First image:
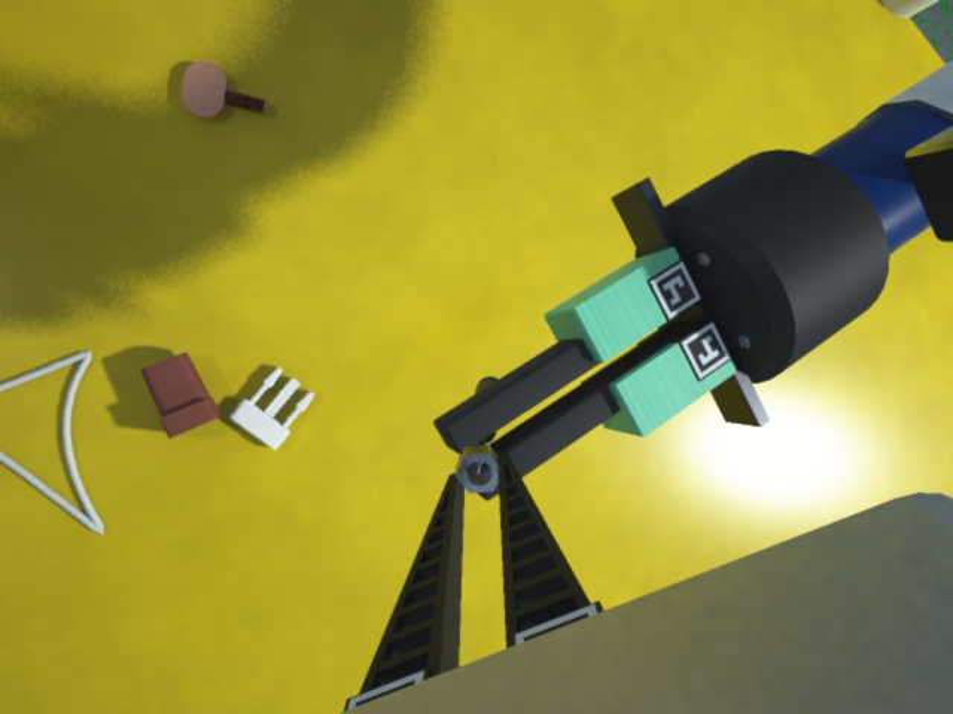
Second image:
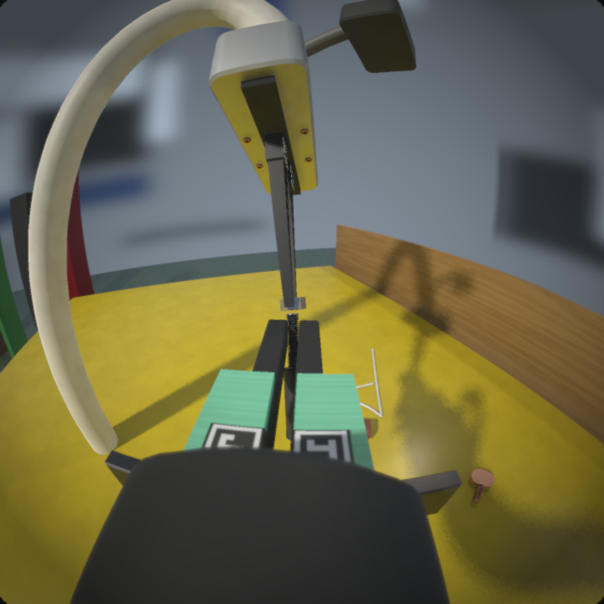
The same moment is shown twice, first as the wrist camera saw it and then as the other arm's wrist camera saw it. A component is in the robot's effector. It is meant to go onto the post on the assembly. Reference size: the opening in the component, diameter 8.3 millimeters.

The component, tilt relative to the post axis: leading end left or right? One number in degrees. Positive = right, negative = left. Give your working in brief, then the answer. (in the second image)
Leading end at x=293, y=309
10 mm back along its center line: x=292, y=292
If it were straight, that would be at x=293, y=292
The difference has a component of 0.8 px left
At about 1.75 px/mm, that's 0.8 / 1.75 = 0.5 mm
Its rear end leans asin(0.5 / 10) = 3° that way, so its leading end points right
Answer: 3

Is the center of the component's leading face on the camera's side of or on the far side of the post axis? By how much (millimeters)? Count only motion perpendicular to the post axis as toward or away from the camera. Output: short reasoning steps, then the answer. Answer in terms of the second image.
The second image: leading end at x=293, y=309, post at x=292, y=313
The first image: leading end at x=479, y=463, post at x=467, y=470
Let g be the gap along the axis, d the offset away from the second image's camera, and s the offset to the right in the second image
s ≈ 0.8 mm
In the second image it looks 2.2 mm out along the axis: 1.0 g - 0.09 d = 2.2
In the first image it looks -3.0 mm out along the axis: 0.49 g + 0.65 d - 0.59 s = -3.0
Solving: g = 1.7 mm, d = -5.2 mm
Answer: 5.2 mm to the camera's side

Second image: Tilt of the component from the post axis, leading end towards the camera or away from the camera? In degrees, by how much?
6 degrees away

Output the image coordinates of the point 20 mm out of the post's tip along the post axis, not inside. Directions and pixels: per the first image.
x=457, y=502

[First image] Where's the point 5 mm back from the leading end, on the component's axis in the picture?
x=479, y=470

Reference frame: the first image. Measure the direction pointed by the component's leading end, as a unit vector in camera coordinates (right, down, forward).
[0.01, -0.27, 0.96]

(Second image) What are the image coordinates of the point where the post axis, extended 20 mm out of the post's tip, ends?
x=291, y=280

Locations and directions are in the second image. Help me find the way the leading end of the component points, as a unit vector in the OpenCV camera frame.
[0.08, 1.00, -0.02]

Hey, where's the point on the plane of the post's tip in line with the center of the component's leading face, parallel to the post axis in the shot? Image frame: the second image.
x=293, y=313

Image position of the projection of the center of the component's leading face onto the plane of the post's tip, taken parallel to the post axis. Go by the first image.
x=479, y=461

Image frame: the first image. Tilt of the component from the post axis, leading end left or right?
Left
